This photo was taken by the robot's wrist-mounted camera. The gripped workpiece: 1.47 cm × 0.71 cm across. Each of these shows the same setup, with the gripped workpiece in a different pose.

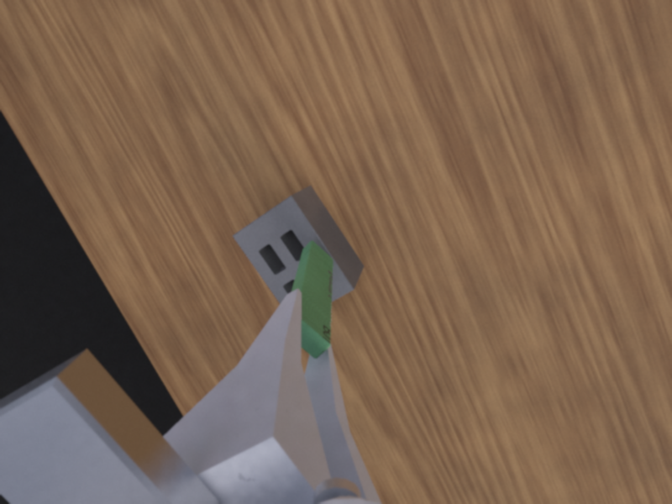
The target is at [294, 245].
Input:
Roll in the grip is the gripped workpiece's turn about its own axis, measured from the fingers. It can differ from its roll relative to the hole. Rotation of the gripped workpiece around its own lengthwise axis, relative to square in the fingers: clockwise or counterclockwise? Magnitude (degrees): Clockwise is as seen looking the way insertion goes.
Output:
counterclockwise, 15.5°
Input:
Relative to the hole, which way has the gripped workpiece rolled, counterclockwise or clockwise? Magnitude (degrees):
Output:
counterclockwise, 12.0°
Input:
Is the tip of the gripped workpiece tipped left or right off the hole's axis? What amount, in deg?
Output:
left, 11.2°
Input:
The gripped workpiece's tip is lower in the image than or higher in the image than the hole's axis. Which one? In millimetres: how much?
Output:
lower, 3.2 mm
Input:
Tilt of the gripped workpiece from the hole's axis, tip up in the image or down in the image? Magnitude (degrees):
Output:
up, 0.5°
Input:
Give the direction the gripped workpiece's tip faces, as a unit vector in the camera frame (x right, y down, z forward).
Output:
[0.00, -0.29, 0.96]

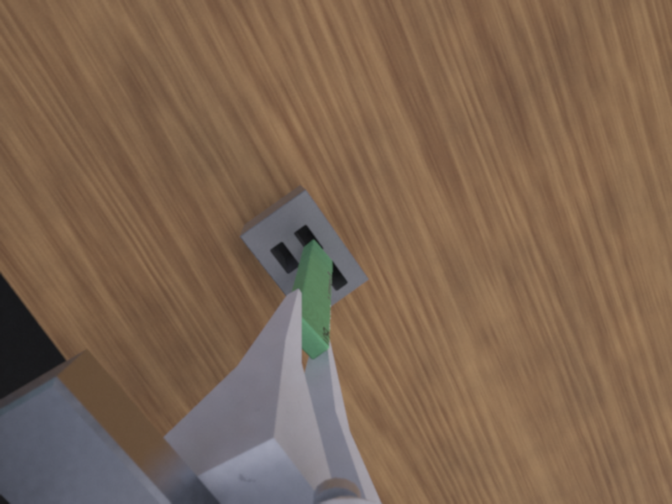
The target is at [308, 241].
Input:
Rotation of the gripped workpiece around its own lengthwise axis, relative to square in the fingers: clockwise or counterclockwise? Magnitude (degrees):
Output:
counterclockwise, 8.8°
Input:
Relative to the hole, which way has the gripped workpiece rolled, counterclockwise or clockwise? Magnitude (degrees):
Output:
counterclockwise, 5.4°
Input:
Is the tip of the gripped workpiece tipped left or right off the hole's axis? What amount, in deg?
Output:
right, 8.9°
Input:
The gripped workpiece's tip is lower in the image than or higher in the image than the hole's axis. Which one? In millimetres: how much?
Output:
lower, 6.6 mm
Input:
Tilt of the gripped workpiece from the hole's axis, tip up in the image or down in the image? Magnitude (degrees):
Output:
up, 4.9°
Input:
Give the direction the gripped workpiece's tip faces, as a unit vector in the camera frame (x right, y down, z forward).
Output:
[0.00, -0.29, 0.96]

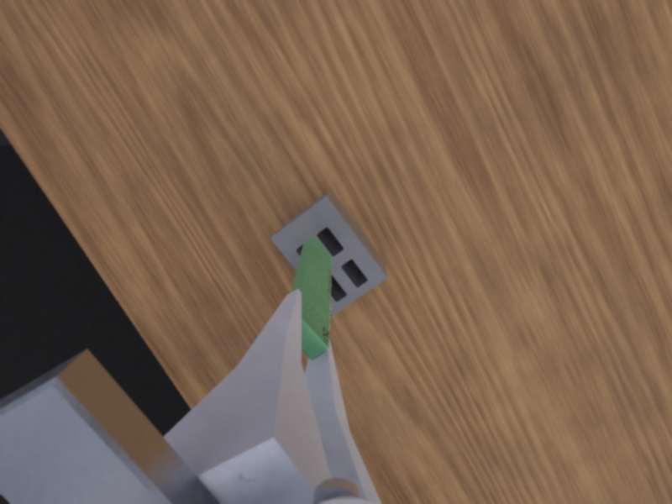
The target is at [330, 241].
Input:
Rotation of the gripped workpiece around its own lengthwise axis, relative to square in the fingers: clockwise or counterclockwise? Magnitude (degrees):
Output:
counterclockwise, 8.5°
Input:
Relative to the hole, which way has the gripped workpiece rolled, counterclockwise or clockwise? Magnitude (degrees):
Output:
counterclockwise, 1.9°
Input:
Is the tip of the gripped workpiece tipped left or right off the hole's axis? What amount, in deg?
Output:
left, 3.1°
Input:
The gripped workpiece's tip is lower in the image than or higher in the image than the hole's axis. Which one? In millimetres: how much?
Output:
higher, 0.1 mm
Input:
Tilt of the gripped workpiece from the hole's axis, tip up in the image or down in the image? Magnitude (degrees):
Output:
up, 5.5°
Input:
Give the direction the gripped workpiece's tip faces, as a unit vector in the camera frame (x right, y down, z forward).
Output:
[0.00, -0.32, 0.95]

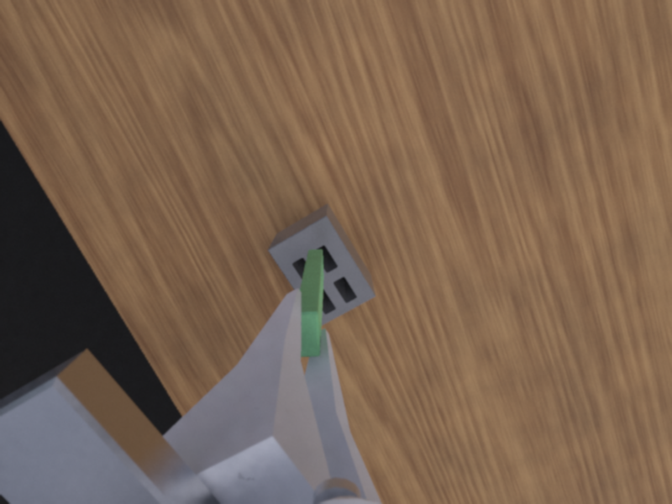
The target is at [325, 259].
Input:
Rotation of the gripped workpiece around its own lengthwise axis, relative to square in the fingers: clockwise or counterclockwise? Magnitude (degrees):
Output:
clockwise, 28.5°
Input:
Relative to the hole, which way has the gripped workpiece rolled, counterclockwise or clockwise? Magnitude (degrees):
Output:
clockwise, 28.4°
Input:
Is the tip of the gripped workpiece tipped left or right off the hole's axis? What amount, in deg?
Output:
left, 0.6°
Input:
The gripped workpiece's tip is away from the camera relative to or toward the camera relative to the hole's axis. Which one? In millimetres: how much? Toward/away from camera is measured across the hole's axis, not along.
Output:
toward, 6.9 mm
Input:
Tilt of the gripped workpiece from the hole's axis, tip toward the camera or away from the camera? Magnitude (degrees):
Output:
away, 3.7°
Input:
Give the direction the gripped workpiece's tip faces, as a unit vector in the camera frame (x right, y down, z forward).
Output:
[-0.02, -0.23, 0.97]

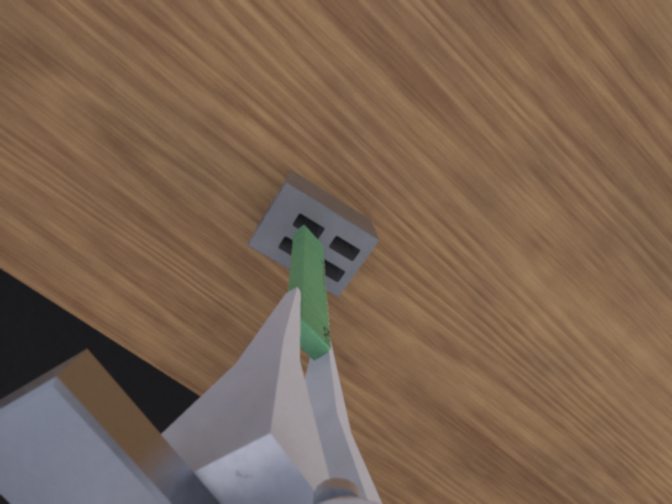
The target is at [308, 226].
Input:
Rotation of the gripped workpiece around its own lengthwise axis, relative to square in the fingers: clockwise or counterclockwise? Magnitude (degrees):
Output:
counterclockwise, 8.5°
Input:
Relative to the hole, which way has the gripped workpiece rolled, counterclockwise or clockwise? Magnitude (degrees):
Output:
clockwise, 17.9°
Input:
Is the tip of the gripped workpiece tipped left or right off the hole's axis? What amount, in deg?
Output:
left, 2.2°
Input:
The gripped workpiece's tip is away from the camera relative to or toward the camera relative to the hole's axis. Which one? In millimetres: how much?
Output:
away, 3.0 mm
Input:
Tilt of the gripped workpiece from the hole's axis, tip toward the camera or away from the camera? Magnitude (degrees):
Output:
toward, 2.8°
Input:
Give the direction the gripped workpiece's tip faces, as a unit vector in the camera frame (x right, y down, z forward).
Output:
[-0.06, -0.39, 0.92]

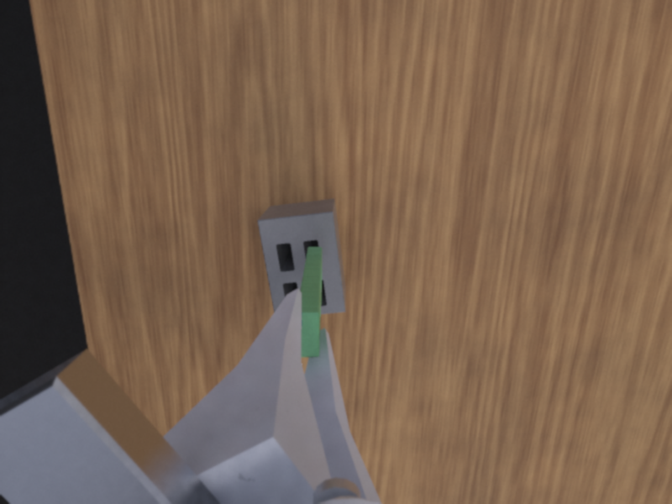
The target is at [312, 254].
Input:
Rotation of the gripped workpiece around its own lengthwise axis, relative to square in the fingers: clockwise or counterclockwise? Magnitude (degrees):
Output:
clockwise, 31.3°
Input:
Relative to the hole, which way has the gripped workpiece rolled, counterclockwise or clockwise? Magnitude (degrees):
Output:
clockwise, 7.5°
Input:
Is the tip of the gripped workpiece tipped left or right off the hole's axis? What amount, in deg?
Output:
left, 1.7°
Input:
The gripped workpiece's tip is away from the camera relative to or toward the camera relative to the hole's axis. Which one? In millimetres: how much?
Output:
toward, 0.9 mm
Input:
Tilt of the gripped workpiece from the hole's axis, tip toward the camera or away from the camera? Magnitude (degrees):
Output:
away, 3.5°
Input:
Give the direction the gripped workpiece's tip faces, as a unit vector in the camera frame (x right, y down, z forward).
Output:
[-0.02, -0.24, 0.97]
